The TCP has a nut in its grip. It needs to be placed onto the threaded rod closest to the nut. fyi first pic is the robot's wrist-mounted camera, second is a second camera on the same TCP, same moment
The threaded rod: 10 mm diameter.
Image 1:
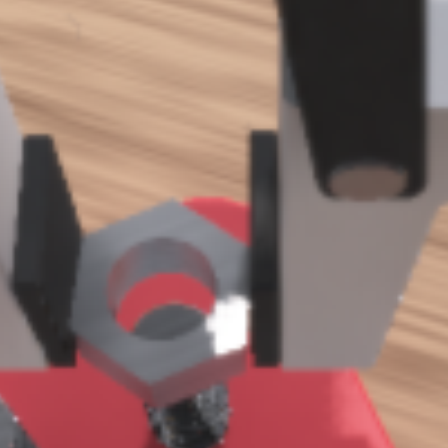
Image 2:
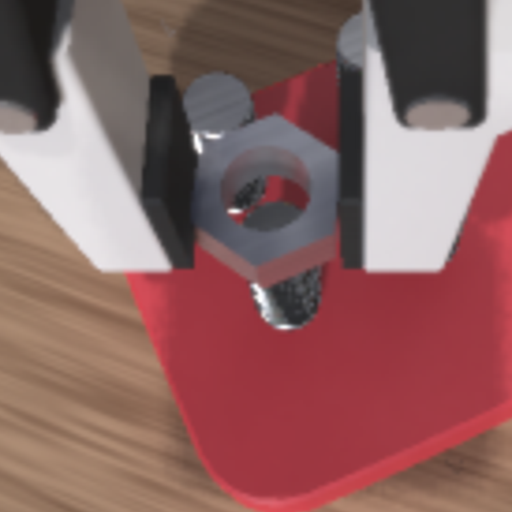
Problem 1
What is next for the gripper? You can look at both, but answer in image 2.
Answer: It's lined up and straight, so push it straight on.
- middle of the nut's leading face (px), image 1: (168, 321)
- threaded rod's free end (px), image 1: (173, 345)
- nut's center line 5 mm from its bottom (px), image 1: (164, 302)
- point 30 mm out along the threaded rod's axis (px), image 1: (145, 223)
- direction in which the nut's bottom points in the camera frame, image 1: [0.05, 0.43, 0.90]
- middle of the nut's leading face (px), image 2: (271, 215)
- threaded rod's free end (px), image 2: (276, 236)
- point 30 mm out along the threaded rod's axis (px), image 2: (256, 130)
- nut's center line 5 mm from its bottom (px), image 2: (268, 199)
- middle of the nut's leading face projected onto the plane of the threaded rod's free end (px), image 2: (275, 236)
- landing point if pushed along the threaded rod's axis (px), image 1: (174, 344)
